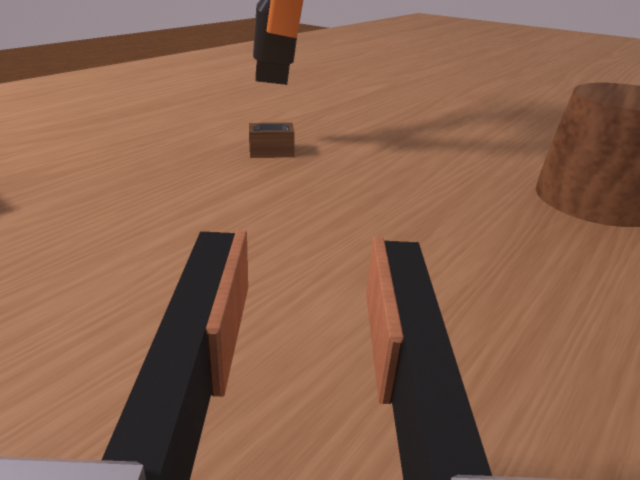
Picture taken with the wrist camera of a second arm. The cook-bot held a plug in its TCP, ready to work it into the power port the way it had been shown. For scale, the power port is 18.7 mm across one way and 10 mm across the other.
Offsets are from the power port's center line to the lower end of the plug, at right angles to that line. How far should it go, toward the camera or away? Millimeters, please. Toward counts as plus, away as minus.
+13.4 mm
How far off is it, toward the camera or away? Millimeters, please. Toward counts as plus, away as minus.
-13.4 mm
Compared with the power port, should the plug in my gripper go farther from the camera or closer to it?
It should go closer to the camera.
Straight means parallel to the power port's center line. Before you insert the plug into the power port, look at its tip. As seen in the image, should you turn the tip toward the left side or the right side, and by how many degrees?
The right side, 6.7 degrees
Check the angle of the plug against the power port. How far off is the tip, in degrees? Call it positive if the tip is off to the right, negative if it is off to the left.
-6.7°
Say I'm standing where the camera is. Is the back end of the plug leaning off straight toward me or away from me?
Toward
